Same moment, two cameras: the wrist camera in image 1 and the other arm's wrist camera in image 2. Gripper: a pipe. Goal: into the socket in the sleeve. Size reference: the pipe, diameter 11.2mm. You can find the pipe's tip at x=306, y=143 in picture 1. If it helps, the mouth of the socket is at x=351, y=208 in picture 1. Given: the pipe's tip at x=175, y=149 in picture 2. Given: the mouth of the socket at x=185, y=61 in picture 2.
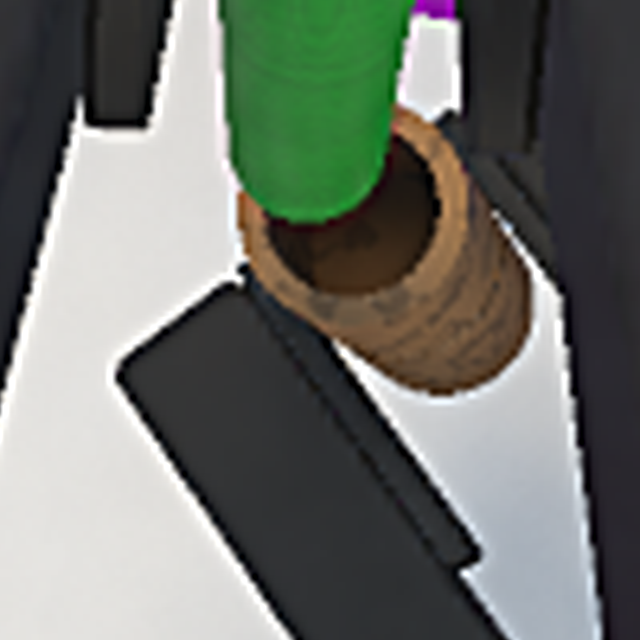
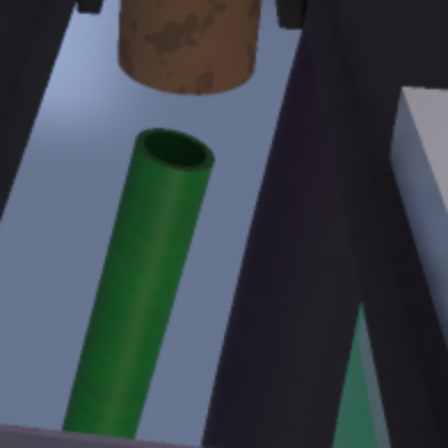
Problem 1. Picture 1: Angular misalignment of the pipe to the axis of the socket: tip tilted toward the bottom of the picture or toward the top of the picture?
down

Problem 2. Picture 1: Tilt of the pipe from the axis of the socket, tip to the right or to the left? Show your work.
Tip at x=306, y=143
30 mm back along its center line: x=313, y=30
If it were straight, that would be at x=216, y=47
The difference has a component of 95.6 px to the right
At about 16.43 px/mm, that's 95.6 / 16.43 = 5.8 mm
Its rear end leans asin(5.8 / 30) = 11° that way, so its tip points to the left
=> left

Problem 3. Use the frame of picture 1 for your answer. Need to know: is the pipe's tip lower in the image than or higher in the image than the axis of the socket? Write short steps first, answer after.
Tip at x=306, y=143, socket at x=351, y=208
Gap along the axis ≈ 14.8 mm
Pushed straight in, it lands at x=341, y=181
Its miss has a component of 27.8 px toward the top of the picture
Scale that way ≈ 12.98 px/mm
Offset = 27.8 / 12.98 = 2.1 mm
=> higher
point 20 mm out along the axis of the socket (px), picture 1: x=303, y=159
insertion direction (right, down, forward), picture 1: [0.26, 0.24, 0.94]
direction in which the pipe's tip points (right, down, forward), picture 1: [0.06, 0.28, 0.96]
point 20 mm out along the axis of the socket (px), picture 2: x=176, y=190
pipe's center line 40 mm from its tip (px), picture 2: x=112, y=380
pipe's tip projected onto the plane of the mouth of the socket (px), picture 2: x=181, y=53

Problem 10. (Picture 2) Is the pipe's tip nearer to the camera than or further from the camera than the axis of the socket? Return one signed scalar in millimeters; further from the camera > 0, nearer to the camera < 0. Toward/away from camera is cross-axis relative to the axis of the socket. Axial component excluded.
2.2

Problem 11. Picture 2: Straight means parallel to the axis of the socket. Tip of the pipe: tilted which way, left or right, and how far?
10° to the right

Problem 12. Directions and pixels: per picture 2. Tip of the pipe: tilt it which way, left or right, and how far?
10° to the left
